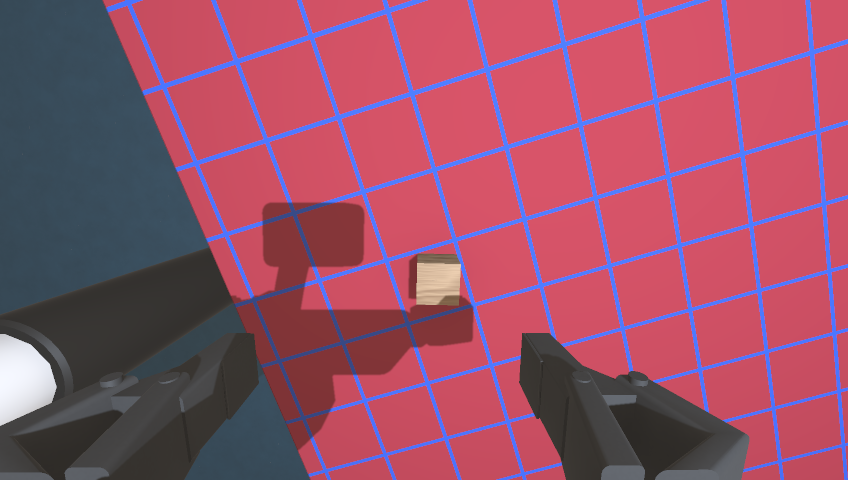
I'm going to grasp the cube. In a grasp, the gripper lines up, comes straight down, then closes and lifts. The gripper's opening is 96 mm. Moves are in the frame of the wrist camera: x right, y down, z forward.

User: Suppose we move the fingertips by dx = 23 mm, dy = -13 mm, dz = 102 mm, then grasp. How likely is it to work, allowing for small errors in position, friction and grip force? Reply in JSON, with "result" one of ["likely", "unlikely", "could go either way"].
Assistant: {"result": "could go either way"}

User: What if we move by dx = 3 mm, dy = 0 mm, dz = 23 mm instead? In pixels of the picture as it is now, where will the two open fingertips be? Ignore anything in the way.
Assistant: [292, 339] and [512, 339]

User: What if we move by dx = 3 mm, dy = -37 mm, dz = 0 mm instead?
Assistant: [264, 256] and [527, 256]

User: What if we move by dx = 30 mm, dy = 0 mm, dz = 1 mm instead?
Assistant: [341, 357] and [601, 356]

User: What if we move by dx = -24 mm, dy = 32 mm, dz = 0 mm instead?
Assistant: [189, 446] and [453, 445]

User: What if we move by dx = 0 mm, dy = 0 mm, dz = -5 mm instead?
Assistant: [248, 364] and [525, 363]

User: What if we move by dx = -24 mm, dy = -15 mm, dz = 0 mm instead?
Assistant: [190, 316] and [454, 316]

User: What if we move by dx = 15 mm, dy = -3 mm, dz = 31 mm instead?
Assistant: [324, 327] and [534, 326]

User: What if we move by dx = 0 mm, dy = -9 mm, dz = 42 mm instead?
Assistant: [300, 309] and [495, 309]
